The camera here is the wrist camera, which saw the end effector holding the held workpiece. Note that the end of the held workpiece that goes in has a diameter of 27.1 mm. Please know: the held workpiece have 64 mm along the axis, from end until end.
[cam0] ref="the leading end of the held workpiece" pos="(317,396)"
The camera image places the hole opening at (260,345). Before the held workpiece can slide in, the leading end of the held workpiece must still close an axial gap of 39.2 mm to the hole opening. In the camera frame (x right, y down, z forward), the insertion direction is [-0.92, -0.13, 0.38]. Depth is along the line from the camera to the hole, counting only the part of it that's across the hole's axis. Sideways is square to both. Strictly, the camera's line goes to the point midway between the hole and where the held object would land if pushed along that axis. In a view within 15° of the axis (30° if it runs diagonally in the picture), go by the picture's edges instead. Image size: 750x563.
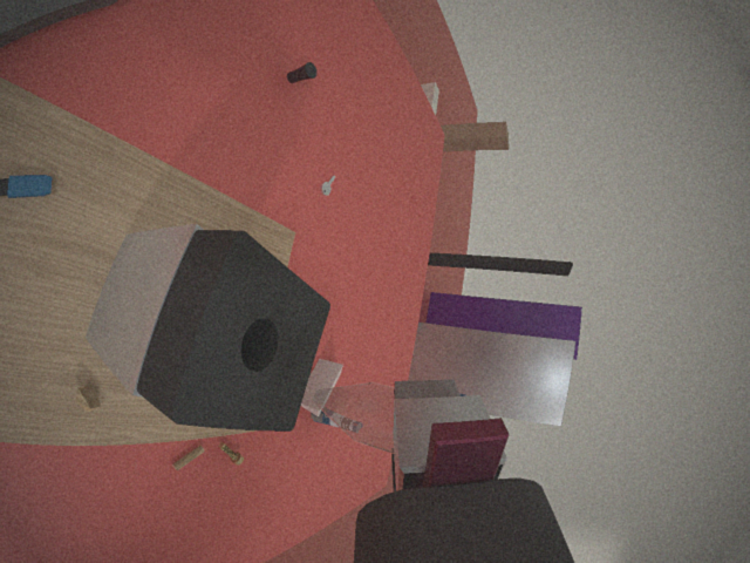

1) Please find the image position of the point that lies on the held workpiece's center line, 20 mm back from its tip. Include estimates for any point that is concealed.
(356,409)

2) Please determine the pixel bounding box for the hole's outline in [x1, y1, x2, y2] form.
[241, 318, 278, 371]

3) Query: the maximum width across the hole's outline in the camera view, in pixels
54 px

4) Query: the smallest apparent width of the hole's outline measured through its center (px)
35 px

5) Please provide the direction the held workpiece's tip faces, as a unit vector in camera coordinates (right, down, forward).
[-0.91, -0.13, 0.39]

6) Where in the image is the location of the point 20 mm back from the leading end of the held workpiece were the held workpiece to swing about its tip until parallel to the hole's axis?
(356,409)

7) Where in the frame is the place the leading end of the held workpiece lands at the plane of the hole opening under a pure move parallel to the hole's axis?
(255,373)
